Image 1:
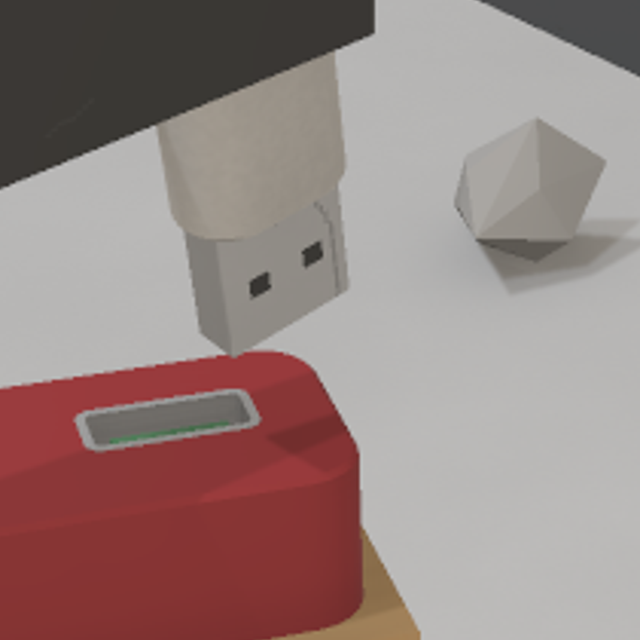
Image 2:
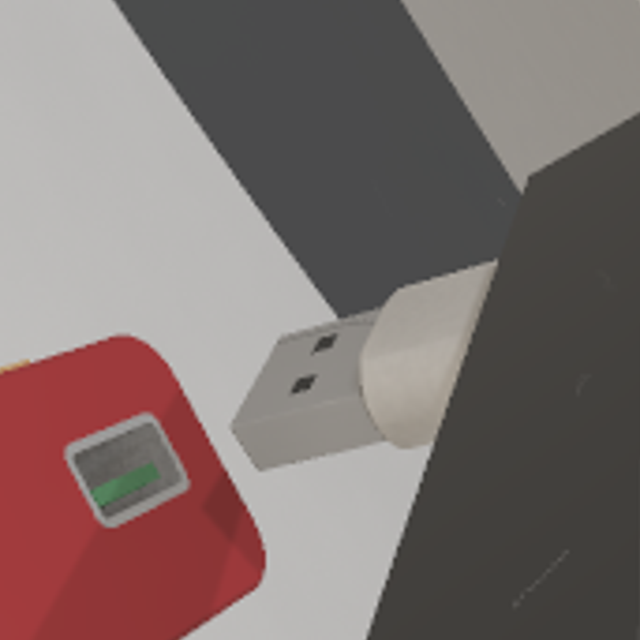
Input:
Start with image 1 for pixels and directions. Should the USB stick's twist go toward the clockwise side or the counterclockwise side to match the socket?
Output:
clockwise

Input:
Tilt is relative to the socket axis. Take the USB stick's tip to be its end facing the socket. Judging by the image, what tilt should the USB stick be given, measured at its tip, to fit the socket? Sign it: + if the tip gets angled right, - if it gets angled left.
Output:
-4°

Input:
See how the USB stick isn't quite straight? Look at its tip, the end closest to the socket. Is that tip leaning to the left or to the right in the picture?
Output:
Right

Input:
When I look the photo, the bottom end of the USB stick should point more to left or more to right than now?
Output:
left

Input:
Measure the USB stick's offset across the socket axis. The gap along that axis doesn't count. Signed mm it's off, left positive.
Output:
-9.0 mm

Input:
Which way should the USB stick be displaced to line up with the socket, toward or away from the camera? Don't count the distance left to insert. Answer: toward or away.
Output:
toward

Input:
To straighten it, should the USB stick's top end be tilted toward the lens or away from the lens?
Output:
Away from the lens, 13 degrees.
